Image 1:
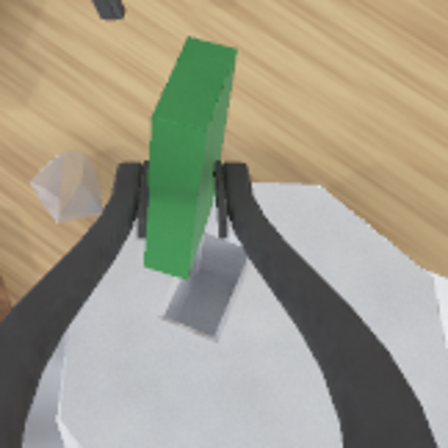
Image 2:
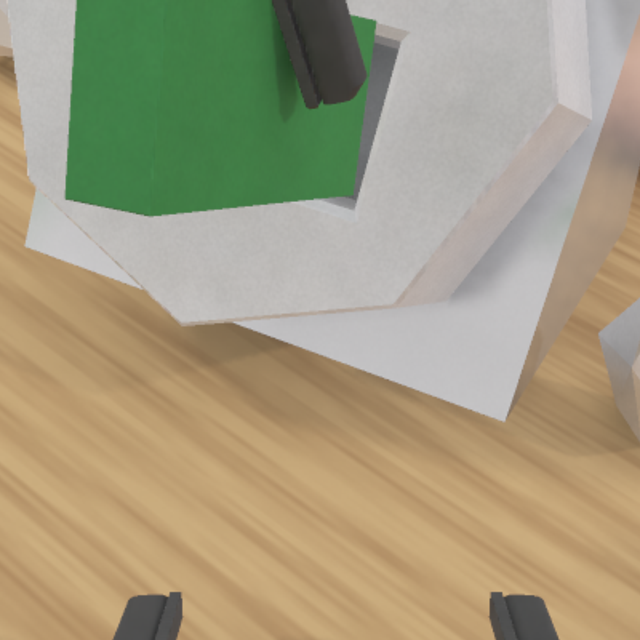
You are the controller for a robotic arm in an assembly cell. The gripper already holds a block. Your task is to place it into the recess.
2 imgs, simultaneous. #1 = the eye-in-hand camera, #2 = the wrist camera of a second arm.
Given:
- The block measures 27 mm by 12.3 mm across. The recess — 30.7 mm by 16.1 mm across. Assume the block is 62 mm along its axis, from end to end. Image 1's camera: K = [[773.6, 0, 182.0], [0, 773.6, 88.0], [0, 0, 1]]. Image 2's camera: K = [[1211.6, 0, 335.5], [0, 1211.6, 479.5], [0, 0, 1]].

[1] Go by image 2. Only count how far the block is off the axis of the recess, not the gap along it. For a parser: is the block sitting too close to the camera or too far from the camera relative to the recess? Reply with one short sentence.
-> It is too close to the camera.
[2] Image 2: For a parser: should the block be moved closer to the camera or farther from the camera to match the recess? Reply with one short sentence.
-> It should be moved farther from the camera.
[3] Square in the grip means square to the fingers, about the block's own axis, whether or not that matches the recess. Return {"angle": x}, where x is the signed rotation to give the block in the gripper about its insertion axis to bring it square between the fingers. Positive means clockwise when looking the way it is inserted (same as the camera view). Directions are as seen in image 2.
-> {"angle": -17}
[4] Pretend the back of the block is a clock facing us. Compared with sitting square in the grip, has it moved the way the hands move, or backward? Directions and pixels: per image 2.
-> It has moved the way the hands move, 17°.
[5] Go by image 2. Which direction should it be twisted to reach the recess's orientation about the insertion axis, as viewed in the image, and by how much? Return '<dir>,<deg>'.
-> clockwise,7
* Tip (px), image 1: (180, 233)
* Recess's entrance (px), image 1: (208, 279)
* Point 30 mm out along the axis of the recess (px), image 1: (214, 231)
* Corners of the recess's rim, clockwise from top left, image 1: (204, 228), (251, 247), (214, 335), (163, 313)
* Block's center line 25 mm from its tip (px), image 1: (186, 179)
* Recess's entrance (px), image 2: (334, 115)
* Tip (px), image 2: (330, 104)
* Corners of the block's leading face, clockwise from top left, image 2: (306, 11), (377, 20), (353, 195), (286, 183)
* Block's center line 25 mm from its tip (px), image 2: (259, 100)
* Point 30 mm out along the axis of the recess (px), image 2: (262, 96)
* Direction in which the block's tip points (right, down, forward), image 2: [0.41, -0.25, 0.88]
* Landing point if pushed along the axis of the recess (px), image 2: (382, 119)
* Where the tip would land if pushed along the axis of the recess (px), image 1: (178, 272)
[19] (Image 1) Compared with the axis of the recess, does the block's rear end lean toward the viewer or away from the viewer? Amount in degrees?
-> Away, 4°
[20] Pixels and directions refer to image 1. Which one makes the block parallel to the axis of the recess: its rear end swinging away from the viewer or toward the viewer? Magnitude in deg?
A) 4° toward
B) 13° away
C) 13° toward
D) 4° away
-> A
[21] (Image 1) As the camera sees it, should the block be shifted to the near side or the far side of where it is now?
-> the near side
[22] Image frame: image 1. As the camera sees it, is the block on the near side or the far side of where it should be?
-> the far side
